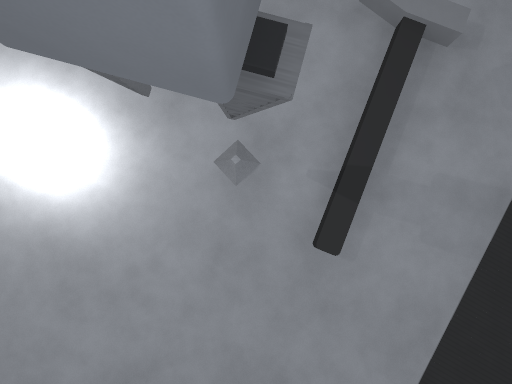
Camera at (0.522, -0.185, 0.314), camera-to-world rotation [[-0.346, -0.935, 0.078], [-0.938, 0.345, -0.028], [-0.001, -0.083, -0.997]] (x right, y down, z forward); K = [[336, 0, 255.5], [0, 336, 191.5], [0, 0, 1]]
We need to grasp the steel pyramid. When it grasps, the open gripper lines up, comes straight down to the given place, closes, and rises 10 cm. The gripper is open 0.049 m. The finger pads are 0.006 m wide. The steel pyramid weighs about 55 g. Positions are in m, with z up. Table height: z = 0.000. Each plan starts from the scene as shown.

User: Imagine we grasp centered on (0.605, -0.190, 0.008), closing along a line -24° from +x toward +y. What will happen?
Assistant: A finger hits the steel pyramid on the way in.

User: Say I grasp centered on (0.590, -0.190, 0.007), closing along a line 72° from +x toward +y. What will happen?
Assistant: It slips out of the fingers as they lift.
